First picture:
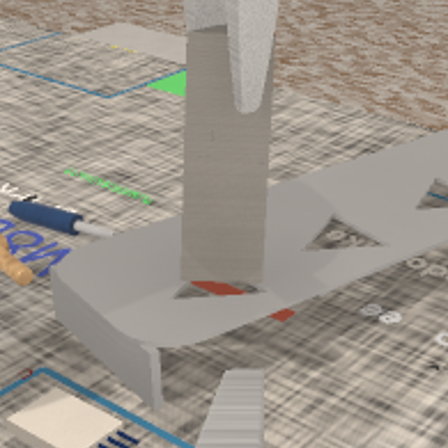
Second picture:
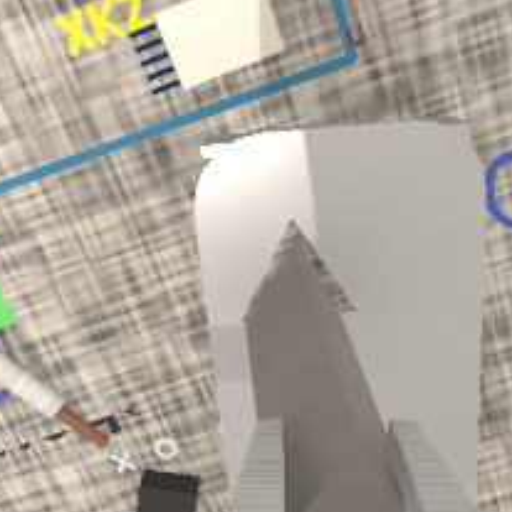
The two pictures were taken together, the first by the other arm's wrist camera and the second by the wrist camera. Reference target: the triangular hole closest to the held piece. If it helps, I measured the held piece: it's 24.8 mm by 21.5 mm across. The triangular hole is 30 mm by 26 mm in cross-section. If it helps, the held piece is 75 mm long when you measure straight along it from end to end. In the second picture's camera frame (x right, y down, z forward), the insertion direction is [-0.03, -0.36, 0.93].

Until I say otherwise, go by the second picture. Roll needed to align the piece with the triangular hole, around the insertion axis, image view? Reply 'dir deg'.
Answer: ccw 4.6
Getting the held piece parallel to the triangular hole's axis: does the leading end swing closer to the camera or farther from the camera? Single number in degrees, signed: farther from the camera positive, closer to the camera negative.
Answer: 7.5
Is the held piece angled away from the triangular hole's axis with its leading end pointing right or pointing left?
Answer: left
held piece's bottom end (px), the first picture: (221, 272)
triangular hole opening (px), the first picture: (217, 281)
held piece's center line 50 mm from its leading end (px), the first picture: (228, 116)
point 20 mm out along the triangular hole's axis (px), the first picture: (214, 224)
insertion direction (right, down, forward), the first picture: [0.01, 0.90, 0.44]
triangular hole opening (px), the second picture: (296, 284)
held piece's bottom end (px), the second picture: (294, 293)
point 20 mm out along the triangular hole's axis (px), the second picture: (301, 313)
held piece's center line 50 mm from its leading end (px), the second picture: (327, 413)
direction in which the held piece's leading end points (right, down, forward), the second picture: [-0.10, -0.47, 0.88]
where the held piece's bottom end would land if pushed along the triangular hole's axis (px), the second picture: (293, 289)
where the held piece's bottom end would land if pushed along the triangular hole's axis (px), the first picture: (222, 281)
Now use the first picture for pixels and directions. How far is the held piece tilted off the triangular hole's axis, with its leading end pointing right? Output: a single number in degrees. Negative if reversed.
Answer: -4.2
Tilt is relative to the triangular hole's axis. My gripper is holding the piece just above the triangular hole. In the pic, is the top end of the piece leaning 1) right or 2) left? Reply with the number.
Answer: 1
